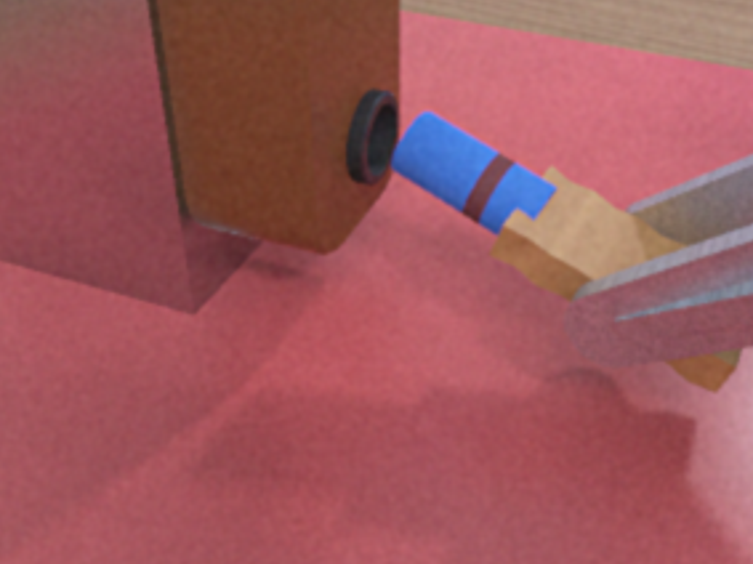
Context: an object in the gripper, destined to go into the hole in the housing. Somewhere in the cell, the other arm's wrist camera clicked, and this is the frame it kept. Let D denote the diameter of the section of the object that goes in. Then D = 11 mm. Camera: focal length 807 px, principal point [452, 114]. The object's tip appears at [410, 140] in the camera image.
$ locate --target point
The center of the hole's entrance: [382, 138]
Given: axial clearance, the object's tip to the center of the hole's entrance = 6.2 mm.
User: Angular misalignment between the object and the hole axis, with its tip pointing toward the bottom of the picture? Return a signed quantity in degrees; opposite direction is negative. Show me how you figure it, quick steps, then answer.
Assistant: Tip at [410, 140]
30 mm back along its center line: [577, 242]
If it were straight, that would be at [601, 177]
The difference has a component of 68.9 px toward the bottom of the picture
At about 6.81 px/mm, that's 68.9 / 6.81 = 10.1 mm
Its rear end leans asin(10.1 / 30) = 20° that way, so its tip points toward the top of the picture
So: -20
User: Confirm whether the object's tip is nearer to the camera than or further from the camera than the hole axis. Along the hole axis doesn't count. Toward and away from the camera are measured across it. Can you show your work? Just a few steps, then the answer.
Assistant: Tip at [410, 140], hole at [382, 138]
Gap along the axis ≈ 6.2 mm
Pushed straight in, it lands at [374, 133]
Its miss has a component of 9.7 px nearer to the camera
Scale that way ≈ 2.22 px/mm
Offset = 9.7 / 2.22 = 4.4 mm
So: Nearer
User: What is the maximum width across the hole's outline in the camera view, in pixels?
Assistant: 72
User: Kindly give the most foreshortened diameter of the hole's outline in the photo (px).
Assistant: 26
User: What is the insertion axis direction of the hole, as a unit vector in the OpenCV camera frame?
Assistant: [-0.95, -0.17, 0.28]
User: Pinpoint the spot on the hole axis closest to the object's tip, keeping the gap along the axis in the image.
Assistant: [418, 145]
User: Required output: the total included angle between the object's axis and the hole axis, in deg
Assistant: 20
